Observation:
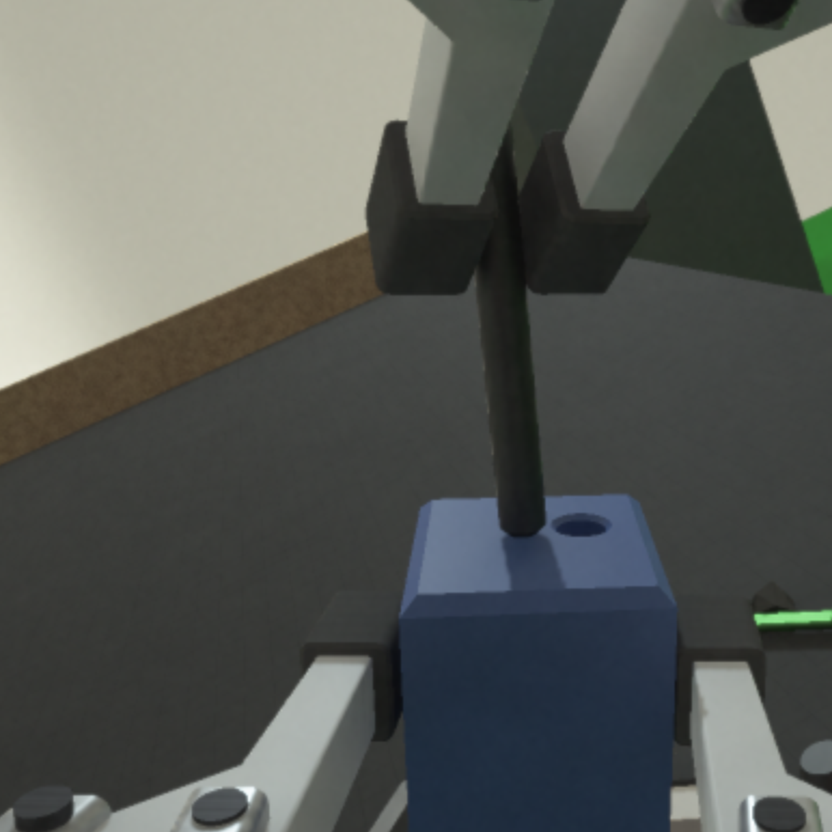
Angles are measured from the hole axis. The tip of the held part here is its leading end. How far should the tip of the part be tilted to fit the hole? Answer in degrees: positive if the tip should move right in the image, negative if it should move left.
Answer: -4°
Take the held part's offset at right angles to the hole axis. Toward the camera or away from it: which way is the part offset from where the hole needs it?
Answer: Toward
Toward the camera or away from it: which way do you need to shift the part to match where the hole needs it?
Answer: Away
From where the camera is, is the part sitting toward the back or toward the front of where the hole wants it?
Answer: front
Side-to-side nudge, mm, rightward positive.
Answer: 7.4 mm
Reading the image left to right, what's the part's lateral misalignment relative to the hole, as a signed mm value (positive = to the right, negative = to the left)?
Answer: -7.4 mm
